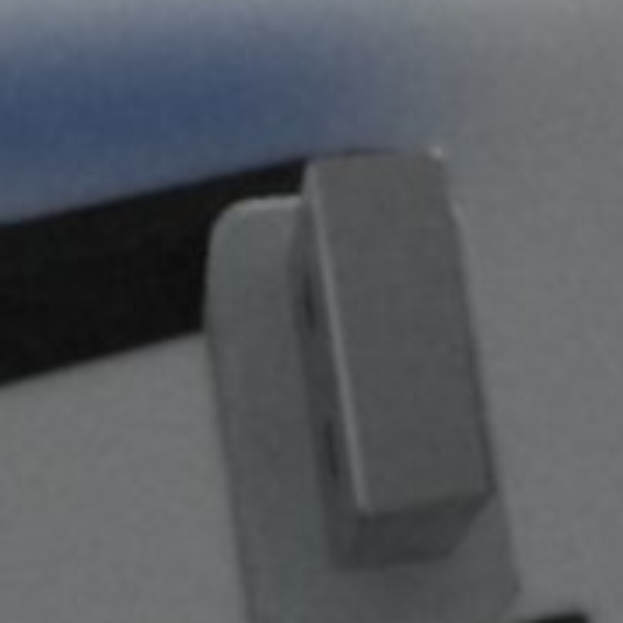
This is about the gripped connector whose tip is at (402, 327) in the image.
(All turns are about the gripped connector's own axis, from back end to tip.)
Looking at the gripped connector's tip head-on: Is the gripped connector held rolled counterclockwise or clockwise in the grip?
clockwise

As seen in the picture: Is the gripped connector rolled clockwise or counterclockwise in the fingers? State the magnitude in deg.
clockwise, 10.0 deg

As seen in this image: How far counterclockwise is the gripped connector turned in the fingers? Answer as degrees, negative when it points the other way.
-10.0
